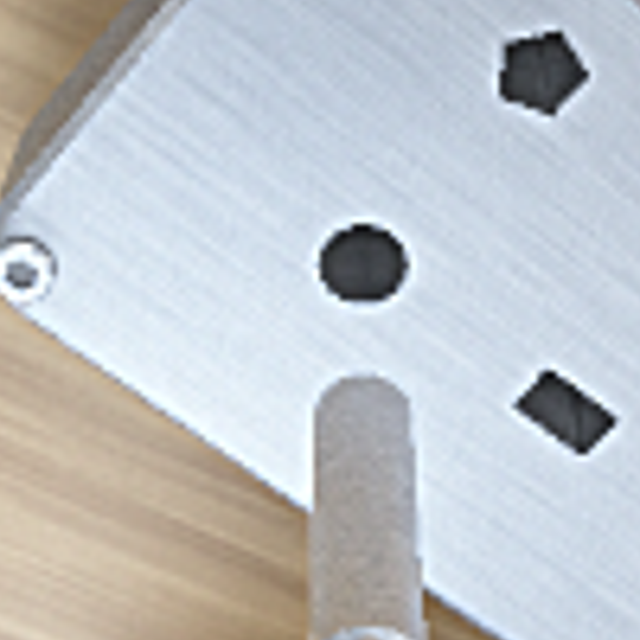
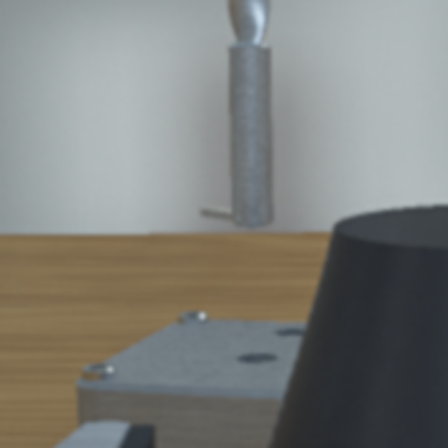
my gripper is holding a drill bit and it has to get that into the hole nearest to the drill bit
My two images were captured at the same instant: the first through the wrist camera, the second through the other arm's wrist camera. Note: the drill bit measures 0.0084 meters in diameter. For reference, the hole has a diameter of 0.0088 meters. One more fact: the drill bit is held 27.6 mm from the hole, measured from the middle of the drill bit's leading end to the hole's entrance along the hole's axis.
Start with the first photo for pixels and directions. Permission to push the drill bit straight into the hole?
Yes. It's lined up and straight, so slide it straight in.
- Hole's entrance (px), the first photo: [363, 265]
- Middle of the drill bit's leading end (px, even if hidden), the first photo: [363, 411]
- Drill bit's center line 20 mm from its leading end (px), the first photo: [365, 546]
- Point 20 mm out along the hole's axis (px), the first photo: [363, 368]
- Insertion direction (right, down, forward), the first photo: [-0.01, -0.43, 0.90]
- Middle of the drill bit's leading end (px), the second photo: [252, 224]
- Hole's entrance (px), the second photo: [256, 358]
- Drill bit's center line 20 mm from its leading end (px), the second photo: [250, 125]
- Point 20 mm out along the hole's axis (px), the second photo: [253, 261]
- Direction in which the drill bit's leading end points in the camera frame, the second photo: [0.00, 0.98, 0.19]
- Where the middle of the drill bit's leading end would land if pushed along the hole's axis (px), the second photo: [256, 358]
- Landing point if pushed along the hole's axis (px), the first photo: [363, 263]
